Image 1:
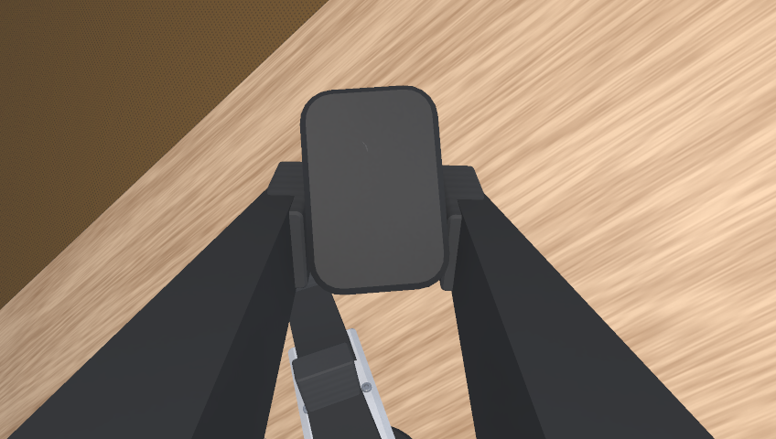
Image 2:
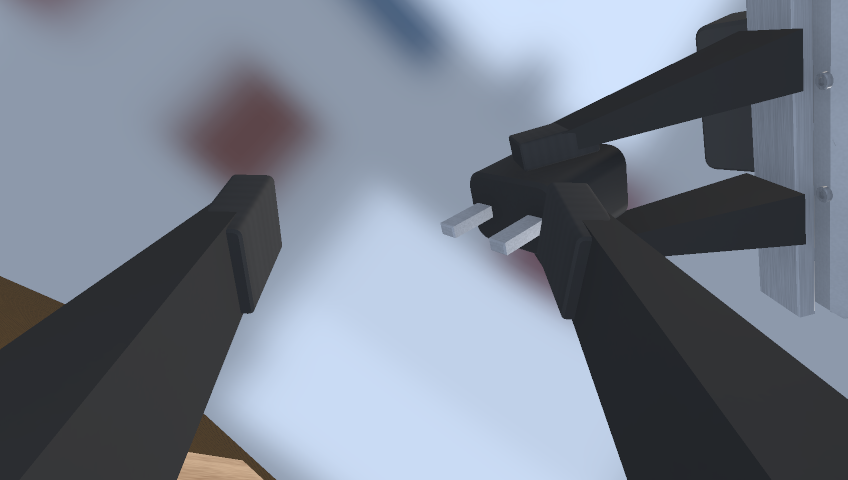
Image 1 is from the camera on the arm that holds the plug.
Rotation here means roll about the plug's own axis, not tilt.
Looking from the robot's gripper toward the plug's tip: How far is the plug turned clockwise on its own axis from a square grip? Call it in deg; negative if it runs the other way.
-5
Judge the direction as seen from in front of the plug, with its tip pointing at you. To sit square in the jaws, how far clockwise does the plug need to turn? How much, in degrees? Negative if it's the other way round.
-5
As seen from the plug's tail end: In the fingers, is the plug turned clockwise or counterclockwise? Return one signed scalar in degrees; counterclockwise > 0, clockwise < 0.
5
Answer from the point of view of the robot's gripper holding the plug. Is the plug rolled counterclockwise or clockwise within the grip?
Counterclockwise
